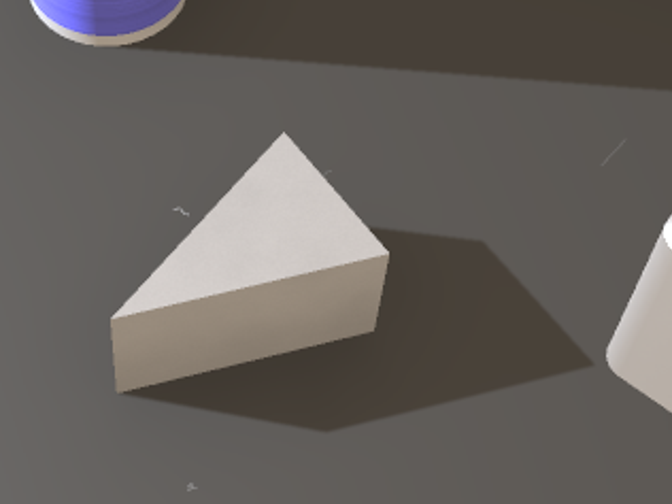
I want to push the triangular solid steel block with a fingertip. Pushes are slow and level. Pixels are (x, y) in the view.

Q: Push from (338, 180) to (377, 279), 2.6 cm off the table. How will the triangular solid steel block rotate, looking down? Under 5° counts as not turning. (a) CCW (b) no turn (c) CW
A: c
